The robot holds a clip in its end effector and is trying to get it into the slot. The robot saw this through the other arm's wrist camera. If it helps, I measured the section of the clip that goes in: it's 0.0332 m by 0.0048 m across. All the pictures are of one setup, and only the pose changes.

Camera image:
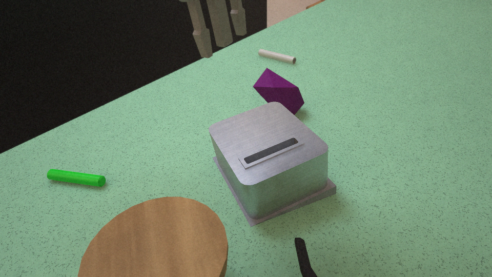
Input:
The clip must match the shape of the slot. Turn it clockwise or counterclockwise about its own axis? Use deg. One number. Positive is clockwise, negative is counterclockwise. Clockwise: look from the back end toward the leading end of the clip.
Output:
30.2

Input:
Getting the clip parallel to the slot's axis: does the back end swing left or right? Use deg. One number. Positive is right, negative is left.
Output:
0.2
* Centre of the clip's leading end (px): (225, 44)
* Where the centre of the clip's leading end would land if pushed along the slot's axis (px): (246, 146)
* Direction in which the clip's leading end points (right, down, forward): [0.16, 0.77, 0.62]

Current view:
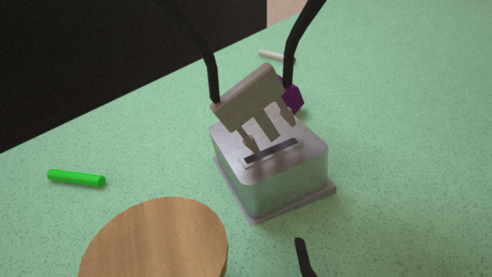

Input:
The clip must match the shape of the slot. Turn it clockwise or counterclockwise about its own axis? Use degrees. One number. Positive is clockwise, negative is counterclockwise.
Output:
-0.9

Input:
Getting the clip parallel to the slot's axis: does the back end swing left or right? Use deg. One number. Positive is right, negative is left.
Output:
18.6
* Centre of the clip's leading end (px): (274, 137)
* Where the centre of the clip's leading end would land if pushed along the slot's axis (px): (275, 144)
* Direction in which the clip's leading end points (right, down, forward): [0.46, 0.59, 0.67]

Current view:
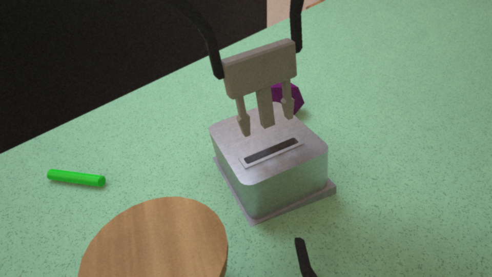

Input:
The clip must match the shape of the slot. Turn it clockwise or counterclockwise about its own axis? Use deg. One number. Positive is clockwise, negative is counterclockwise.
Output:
0.0

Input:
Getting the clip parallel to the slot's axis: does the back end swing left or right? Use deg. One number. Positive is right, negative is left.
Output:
0.0
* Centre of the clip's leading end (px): (267, 125)
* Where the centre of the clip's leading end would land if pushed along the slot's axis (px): (271, 150)
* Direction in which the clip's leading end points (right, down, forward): [0.16, 0.78, 0.61]

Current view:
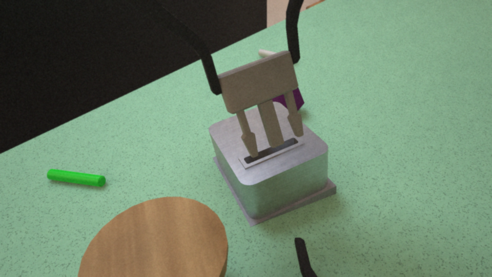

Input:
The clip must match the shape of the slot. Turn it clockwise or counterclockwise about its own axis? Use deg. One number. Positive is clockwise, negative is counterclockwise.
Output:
0.0

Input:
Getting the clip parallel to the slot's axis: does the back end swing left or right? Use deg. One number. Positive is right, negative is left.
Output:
8.6
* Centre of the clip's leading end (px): (277, 145)
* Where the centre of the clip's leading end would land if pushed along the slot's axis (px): (279, 167)
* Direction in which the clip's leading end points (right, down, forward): [0.30, 0.89, 0.34]

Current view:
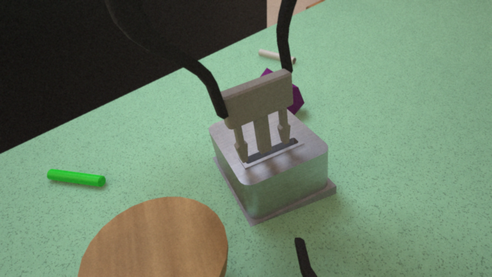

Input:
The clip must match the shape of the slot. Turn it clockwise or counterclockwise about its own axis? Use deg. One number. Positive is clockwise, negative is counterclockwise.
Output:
1.9

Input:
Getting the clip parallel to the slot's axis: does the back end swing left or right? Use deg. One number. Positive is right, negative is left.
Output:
-0.6
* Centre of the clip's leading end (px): (264, 150)
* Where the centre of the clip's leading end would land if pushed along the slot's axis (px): (266, 157)
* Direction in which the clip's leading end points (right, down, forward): [0.15, 0.77, 0.63]

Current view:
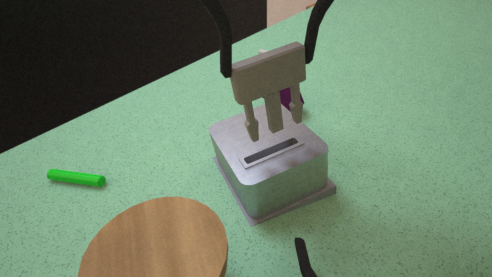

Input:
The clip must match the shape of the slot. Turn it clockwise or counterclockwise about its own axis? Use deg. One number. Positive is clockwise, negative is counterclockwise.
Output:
0.0

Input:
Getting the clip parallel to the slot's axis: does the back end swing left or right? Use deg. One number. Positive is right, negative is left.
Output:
0.5
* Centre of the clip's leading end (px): (276, 129)
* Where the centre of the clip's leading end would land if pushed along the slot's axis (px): (279, 153)
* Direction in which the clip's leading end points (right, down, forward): [0.17, 0.76, 0.62]

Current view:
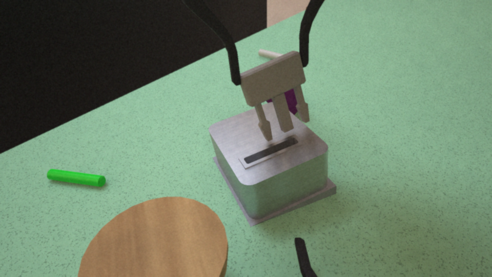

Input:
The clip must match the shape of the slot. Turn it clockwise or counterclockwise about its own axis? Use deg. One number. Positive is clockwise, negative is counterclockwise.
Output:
0.0

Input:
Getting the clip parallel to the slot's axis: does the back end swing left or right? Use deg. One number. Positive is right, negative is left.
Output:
9.5
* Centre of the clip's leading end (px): (287, 129)
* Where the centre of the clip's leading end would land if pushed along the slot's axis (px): (287, 133)
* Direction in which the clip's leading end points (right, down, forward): [0.31, 0.84, 0.45]

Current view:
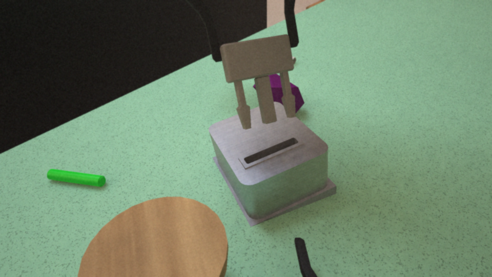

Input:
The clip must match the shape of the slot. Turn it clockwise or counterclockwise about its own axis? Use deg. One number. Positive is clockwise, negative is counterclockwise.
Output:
0.9

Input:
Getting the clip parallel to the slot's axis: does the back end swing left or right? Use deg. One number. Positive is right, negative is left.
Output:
2.9
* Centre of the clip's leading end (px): (269, 122)
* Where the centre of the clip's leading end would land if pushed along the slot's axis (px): (273, 152)
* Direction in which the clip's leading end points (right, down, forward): [0.20, 0.96, 0.18]
